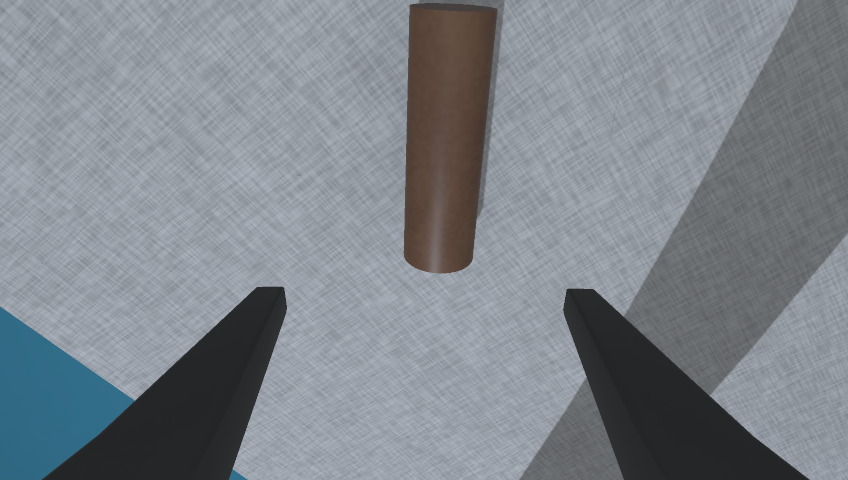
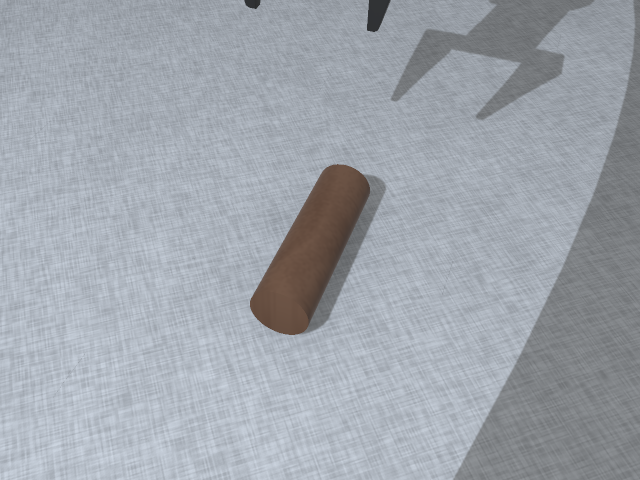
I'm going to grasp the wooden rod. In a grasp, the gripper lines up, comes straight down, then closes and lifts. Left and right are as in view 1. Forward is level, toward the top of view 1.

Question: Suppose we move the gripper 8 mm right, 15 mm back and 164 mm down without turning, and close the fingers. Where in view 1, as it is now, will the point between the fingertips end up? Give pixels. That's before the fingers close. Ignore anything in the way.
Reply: (438, 136)

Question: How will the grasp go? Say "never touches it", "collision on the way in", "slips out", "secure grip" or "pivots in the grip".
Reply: secure grip

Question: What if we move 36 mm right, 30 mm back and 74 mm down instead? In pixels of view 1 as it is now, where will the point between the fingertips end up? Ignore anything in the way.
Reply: (520, 248)
